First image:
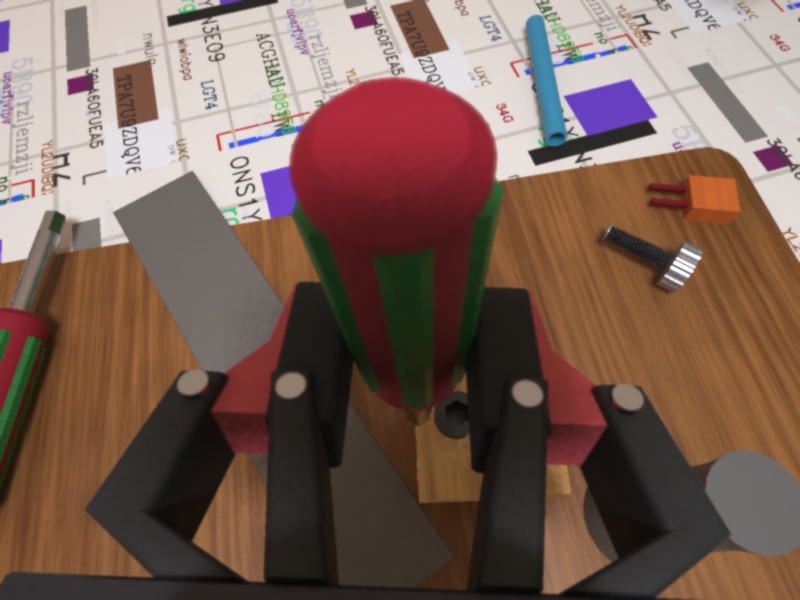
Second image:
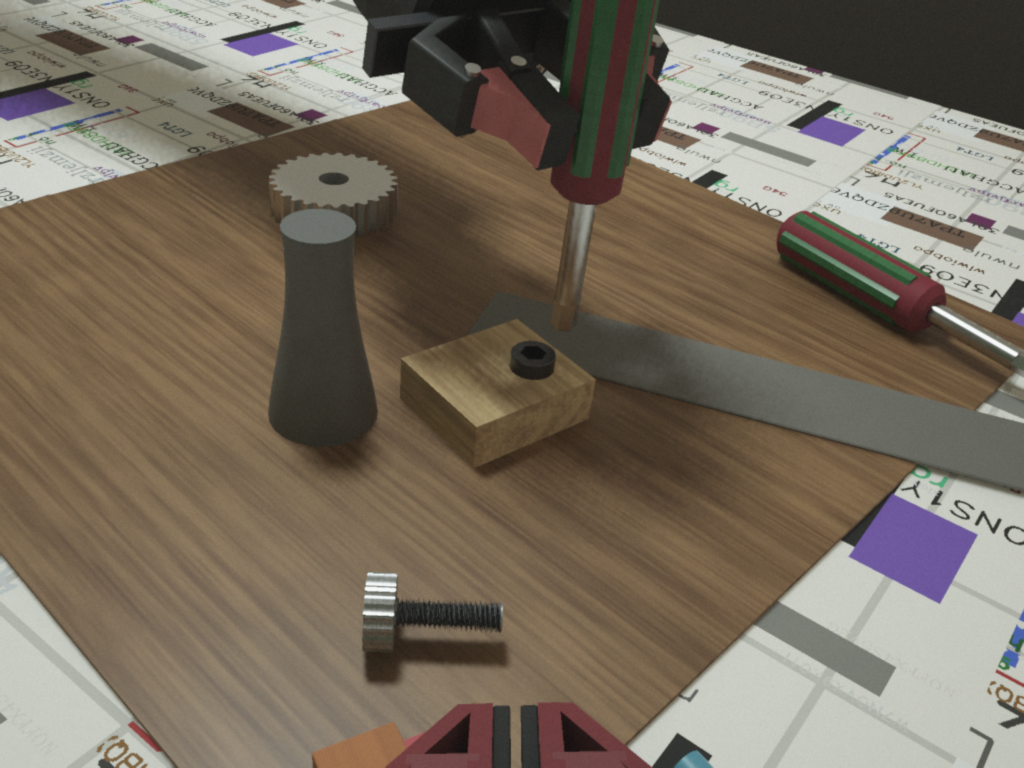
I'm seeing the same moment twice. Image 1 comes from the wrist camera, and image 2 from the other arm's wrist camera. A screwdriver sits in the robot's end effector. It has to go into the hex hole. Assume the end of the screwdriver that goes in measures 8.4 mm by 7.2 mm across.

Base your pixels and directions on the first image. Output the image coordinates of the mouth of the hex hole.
[457, 412]

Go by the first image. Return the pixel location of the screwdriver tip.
[418, 413]

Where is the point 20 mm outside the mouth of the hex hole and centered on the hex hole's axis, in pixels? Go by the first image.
[462, 397]

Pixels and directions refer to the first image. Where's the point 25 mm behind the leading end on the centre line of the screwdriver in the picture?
[416, 392]

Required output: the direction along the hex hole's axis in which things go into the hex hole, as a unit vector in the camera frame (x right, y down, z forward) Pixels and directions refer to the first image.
[0.03, 0.42, 0.91]

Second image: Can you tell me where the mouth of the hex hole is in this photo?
[533, 352]

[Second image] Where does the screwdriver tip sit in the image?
[563, 326]

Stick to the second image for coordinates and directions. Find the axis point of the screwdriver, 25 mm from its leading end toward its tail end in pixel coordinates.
[574, 258]

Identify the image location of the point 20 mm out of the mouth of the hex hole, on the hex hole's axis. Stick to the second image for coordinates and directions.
[539, 299]

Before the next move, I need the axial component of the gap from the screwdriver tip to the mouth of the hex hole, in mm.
5.6

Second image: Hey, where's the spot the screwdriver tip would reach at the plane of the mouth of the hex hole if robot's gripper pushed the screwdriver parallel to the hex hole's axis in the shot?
[561, 340]

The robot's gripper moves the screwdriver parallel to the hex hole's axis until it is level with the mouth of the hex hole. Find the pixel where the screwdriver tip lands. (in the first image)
[418, 417]

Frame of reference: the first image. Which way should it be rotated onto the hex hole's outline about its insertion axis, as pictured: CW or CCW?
CCW

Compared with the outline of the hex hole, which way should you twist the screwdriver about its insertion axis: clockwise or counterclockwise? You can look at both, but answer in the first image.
Twist it counterclockwise.

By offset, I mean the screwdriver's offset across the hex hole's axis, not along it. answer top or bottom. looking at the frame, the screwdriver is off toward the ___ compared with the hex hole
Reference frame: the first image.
bottom

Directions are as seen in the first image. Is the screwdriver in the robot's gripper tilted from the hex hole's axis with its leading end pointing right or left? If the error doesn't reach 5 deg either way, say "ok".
ok
